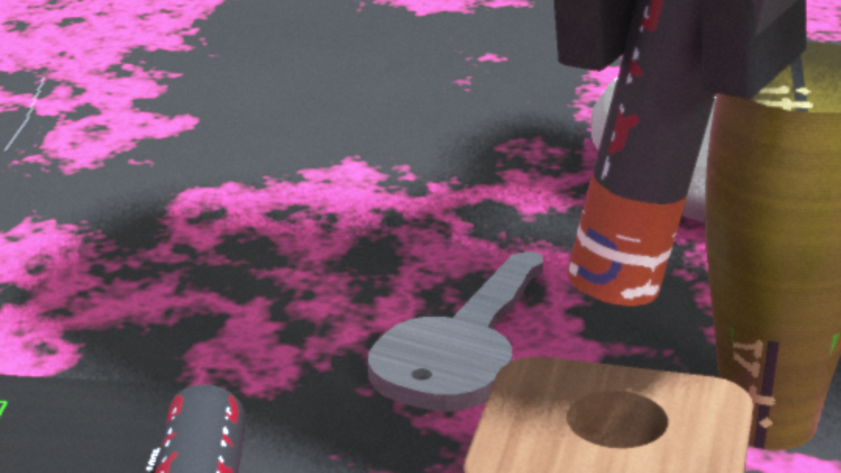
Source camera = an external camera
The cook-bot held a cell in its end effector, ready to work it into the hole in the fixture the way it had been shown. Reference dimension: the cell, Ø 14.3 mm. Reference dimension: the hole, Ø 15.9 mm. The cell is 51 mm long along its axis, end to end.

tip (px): [612, 284]
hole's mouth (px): [617, 418]
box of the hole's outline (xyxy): [566, 390, 668, 448]
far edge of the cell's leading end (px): [612, 263]
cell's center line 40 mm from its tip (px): [679, 39]
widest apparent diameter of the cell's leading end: 94 px
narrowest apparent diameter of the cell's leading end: 41 px
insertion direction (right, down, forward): [0.04, 0.84, 0.54]
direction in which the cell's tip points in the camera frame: [-0.15, 0.85, 0.50]
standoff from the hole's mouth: 21 mm
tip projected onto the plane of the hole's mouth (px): [605, 398]
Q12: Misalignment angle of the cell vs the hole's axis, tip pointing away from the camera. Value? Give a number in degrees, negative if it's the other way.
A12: -4
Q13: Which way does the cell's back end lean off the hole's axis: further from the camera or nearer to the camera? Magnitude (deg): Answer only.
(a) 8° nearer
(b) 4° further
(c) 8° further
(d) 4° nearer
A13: b
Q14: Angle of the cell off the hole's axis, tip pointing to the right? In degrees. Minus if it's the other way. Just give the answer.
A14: -11
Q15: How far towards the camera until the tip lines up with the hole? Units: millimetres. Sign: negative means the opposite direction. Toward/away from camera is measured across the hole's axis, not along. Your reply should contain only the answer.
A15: 6
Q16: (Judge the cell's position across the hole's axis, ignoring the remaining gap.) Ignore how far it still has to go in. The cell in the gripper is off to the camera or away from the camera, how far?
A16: Away from the camera, 6 mm.
